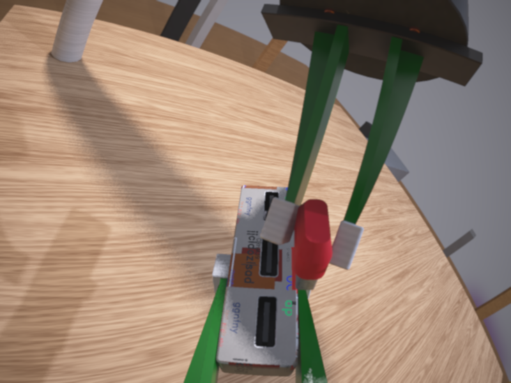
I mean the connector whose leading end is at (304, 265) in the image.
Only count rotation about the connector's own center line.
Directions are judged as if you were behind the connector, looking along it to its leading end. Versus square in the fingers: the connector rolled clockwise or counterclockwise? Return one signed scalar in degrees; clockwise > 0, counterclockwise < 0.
-21

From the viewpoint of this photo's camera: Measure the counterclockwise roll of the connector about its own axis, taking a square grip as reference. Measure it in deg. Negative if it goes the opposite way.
21

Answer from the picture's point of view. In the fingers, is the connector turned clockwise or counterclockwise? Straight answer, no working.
Counterclockwise

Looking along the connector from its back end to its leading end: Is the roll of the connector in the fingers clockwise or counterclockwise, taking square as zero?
Counterclockwise
